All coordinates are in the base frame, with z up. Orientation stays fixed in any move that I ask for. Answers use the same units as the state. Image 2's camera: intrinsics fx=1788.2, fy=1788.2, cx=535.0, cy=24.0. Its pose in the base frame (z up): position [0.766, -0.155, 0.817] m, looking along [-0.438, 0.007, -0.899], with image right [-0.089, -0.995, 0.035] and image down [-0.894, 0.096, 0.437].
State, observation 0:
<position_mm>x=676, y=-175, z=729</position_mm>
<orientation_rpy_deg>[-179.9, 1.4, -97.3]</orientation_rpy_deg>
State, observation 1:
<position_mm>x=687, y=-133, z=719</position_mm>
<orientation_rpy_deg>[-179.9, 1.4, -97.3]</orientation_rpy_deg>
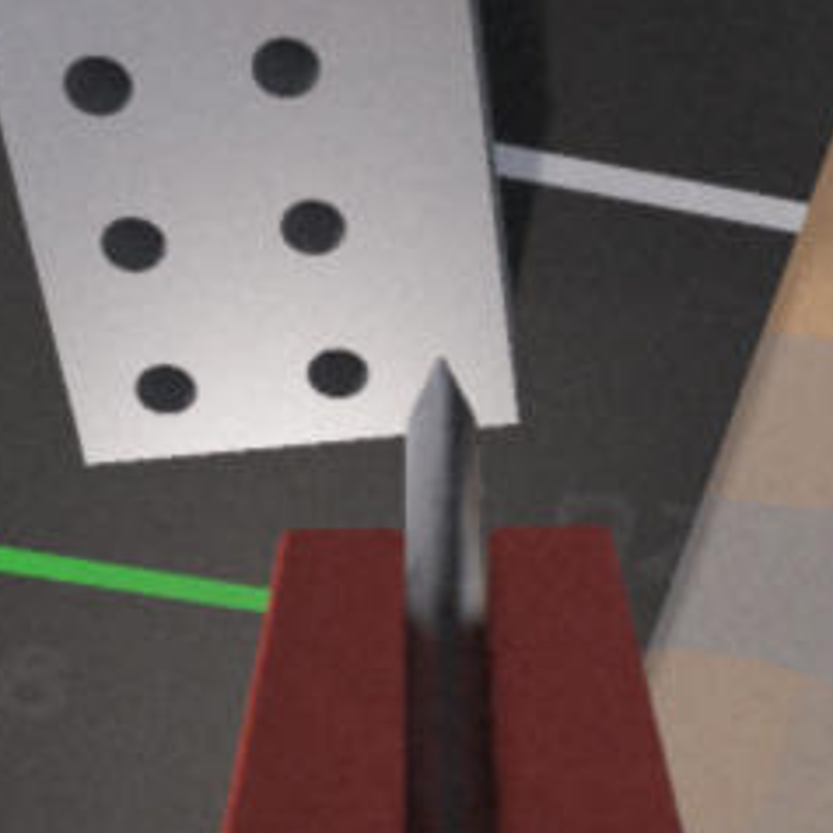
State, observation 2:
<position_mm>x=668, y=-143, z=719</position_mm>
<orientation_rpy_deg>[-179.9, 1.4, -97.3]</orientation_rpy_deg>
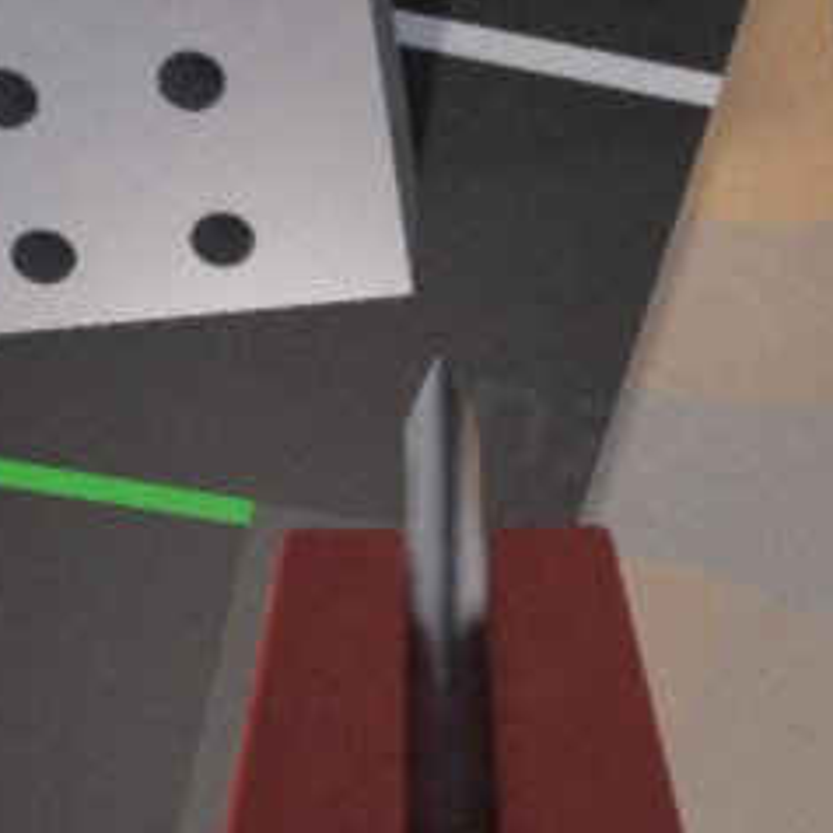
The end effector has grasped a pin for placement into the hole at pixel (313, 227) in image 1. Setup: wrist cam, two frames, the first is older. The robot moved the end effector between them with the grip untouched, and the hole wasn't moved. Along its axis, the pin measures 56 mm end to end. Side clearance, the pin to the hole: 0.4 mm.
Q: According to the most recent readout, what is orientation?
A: [-179.9, 1.4, -97.3]
